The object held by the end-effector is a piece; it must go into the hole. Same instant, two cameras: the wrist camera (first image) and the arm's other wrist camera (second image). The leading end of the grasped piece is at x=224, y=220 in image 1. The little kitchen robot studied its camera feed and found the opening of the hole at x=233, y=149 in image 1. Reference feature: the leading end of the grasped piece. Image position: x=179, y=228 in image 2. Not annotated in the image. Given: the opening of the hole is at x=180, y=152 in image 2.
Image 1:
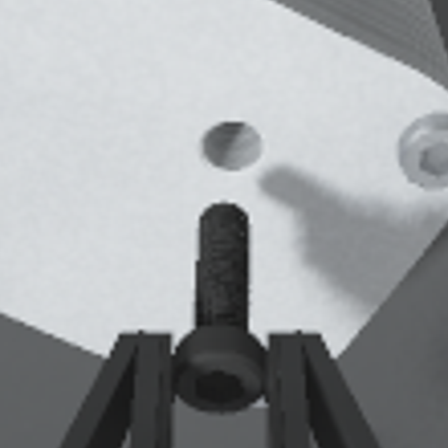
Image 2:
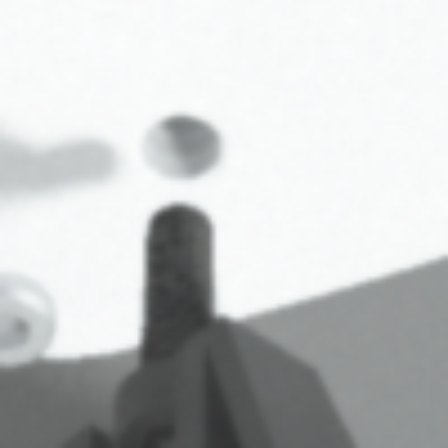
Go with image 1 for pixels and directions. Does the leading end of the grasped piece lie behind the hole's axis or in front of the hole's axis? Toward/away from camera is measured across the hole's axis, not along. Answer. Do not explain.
Behind
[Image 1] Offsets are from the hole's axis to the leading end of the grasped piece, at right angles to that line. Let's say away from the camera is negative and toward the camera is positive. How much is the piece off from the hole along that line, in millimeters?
-0.7 mm
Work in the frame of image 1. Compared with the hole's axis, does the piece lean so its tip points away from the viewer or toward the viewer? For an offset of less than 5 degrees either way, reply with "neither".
neither
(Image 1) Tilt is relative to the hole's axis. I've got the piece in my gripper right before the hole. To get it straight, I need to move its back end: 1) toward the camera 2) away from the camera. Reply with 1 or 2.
1
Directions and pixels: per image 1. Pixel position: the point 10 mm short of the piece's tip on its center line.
x=221, y=306
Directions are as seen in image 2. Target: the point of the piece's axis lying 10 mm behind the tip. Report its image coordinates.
x=178, y=340
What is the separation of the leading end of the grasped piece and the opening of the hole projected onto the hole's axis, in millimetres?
9.1
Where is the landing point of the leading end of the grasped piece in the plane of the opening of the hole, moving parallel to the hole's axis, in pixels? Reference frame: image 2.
x=179, y=137
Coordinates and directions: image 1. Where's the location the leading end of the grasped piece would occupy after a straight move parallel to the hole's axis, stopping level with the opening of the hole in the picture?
x=223, y=156
